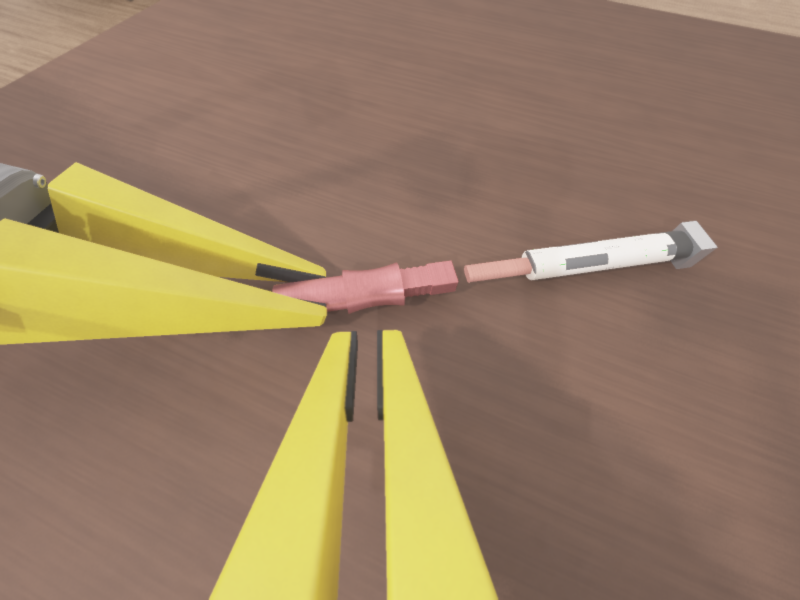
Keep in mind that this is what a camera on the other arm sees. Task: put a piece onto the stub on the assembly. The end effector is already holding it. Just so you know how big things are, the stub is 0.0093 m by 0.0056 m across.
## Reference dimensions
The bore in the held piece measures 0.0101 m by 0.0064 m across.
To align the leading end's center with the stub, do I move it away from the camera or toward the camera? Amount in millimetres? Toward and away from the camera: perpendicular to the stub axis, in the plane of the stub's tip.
0.0 mm

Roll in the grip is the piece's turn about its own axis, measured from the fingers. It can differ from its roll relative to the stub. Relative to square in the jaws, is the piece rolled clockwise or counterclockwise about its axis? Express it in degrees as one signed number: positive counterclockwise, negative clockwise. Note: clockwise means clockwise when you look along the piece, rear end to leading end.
-16.4

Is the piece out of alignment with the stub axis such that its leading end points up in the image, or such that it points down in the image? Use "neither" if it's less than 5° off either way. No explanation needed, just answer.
neither

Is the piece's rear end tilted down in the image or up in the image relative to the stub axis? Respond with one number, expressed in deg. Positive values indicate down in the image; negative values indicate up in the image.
0.5

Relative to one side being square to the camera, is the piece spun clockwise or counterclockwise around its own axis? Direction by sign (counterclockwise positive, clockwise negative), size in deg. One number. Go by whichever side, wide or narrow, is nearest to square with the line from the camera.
31.2
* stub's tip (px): (466, 273)
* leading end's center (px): (453, 275)
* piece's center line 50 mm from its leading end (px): (355, 290)
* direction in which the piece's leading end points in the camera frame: [0.98, -0.15, 0.12]
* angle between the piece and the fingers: 24.5°
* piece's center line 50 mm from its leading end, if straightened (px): (355, 289)
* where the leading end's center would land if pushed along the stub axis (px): (466, 274)
